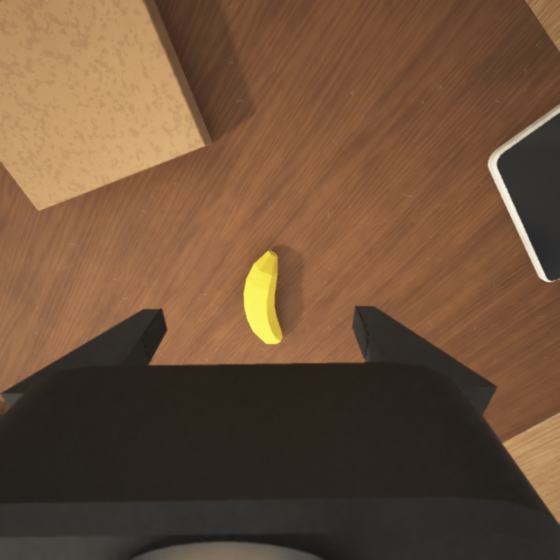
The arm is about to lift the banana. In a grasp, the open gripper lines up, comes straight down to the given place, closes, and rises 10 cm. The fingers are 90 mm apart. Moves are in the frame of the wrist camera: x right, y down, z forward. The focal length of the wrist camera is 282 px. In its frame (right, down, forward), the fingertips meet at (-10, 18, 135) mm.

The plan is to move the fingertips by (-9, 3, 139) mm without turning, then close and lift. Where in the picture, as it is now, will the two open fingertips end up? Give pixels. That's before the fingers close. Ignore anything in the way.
(213, 301) and (306, 300)

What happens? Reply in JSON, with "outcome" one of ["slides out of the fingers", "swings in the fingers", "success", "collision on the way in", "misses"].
{"outcome": "success"}

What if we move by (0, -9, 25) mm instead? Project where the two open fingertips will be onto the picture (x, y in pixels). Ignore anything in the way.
(183, 296) and (341, 294)

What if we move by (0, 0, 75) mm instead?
(206, 305) and (327, 303)

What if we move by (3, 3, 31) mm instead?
(192, 317) and (345, 315)

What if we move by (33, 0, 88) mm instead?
(252, 303) and (366, 302)

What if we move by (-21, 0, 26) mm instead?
(146, 312) and (304, 310)

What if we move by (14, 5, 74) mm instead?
(224, 311) and (345, 309)

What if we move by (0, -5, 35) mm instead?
(188, 303) and (338, 301)

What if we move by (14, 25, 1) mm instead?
(194, 370) and (381, 367)
